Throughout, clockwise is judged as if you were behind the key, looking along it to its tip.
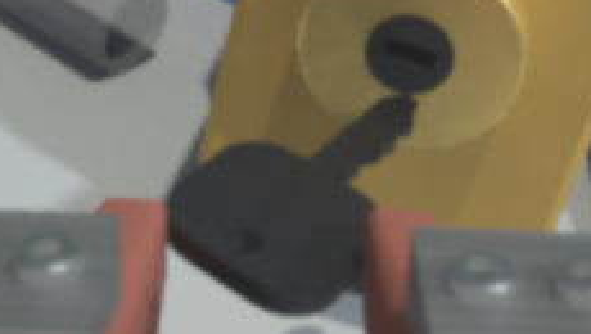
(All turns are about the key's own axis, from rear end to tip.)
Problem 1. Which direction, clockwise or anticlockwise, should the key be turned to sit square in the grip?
anticlockwise

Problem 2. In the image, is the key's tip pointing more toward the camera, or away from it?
away
